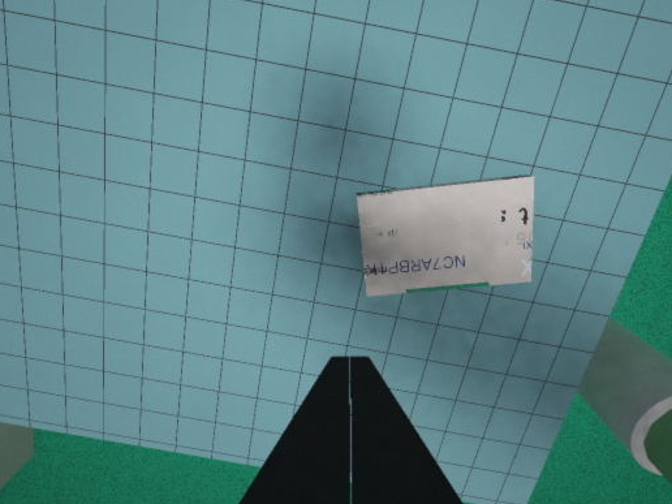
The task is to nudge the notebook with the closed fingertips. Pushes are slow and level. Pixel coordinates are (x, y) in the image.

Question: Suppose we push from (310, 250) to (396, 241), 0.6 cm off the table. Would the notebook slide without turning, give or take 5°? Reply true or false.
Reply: true

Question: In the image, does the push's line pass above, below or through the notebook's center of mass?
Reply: Through it

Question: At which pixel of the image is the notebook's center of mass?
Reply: (444, 237)
